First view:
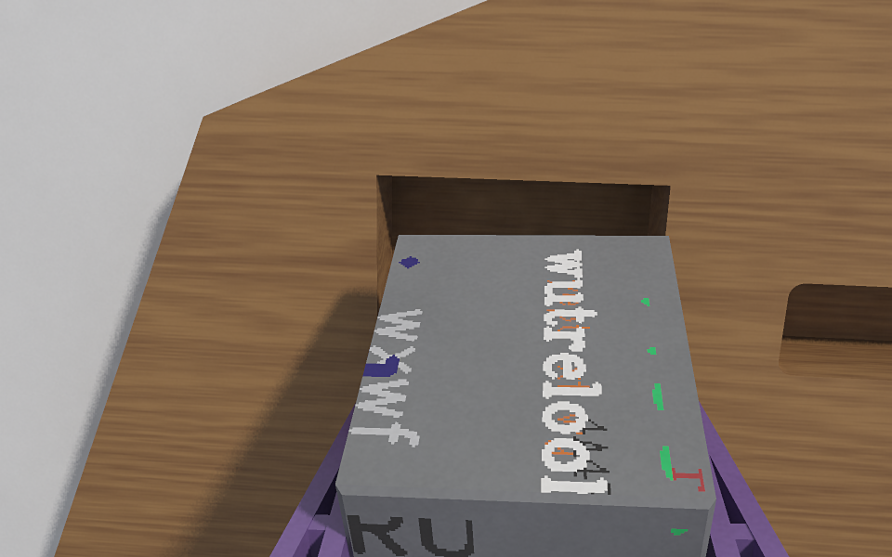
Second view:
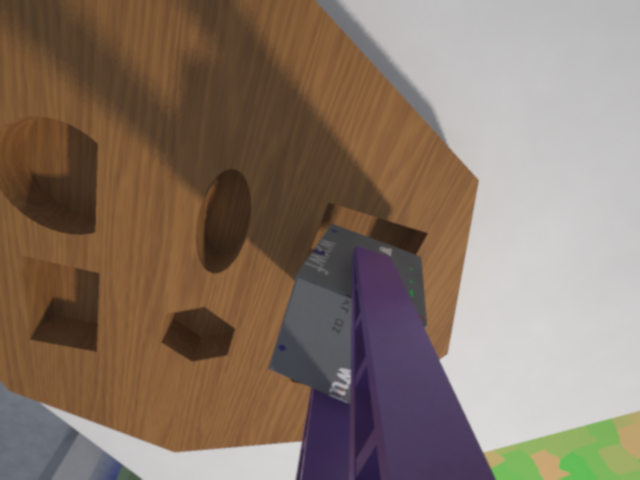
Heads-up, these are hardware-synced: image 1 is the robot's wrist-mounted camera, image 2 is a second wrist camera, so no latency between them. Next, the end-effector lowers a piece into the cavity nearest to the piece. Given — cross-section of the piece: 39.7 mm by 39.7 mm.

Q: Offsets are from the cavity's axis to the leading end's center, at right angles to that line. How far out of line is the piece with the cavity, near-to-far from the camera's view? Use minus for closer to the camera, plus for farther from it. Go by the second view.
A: +2 mm

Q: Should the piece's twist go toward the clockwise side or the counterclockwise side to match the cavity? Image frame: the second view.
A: clockwise

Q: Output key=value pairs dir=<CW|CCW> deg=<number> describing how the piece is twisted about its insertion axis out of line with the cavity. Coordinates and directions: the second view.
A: dir=CCW deg=3

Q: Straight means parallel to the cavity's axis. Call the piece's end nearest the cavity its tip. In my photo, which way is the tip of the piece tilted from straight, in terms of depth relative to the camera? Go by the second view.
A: Away from the camera

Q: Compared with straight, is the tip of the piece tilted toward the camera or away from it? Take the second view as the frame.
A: The tip is tilted 11° away from the camera.

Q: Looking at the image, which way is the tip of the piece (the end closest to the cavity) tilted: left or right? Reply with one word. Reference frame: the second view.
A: right

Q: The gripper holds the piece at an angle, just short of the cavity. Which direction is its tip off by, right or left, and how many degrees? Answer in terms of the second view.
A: Right, 14 degrees

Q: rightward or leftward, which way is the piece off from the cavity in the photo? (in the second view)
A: leftward

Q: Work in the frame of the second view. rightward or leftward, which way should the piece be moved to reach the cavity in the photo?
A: rightward
